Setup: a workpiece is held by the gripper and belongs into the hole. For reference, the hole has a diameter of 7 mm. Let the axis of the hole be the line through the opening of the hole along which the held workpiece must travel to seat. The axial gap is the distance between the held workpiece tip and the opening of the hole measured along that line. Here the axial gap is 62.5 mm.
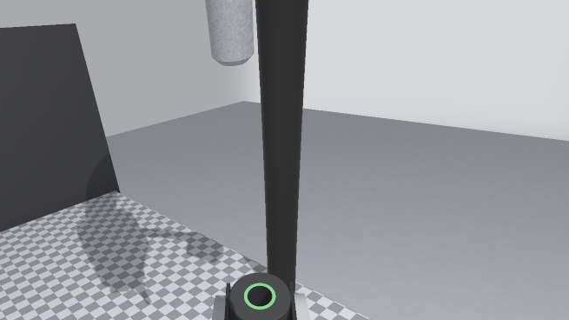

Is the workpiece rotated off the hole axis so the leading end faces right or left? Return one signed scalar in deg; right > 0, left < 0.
0
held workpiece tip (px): (233, 60)
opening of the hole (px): (259, 295)
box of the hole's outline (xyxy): [247, 285, 272, 306]
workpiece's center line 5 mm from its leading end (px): (230, 22)
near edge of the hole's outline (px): (260, 306)
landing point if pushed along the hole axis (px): (249, 296)
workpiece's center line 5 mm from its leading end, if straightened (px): (230, 22)
